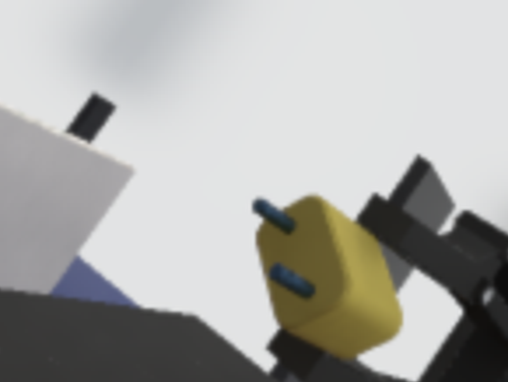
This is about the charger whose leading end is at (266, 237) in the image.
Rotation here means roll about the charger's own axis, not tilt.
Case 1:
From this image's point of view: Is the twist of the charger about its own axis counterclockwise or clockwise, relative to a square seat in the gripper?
clockwise

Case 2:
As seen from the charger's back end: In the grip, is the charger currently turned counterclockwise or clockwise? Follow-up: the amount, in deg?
32° counterclockwise

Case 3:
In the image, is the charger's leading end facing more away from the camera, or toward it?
toward

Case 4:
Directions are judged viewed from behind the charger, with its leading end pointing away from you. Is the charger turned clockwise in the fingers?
no
